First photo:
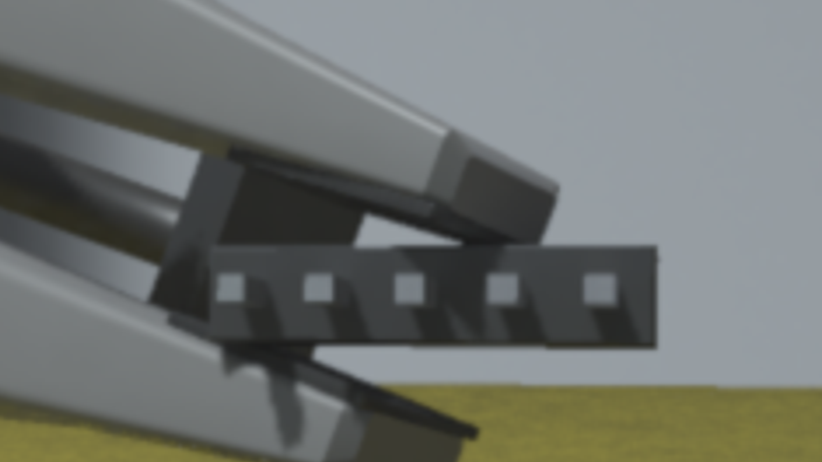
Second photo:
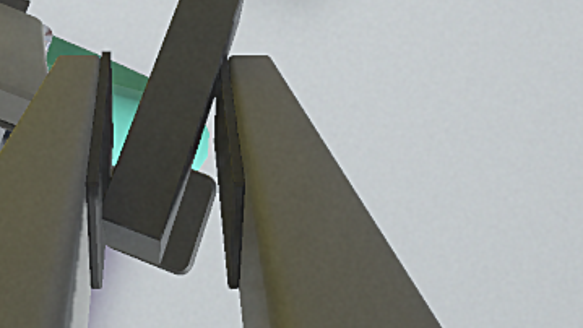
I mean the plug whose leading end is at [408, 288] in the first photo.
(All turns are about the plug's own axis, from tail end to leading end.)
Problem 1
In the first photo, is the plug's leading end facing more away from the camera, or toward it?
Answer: toward
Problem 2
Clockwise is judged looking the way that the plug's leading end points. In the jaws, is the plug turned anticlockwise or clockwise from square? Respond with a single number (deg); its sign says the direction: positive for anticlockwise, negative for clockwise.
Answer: -20
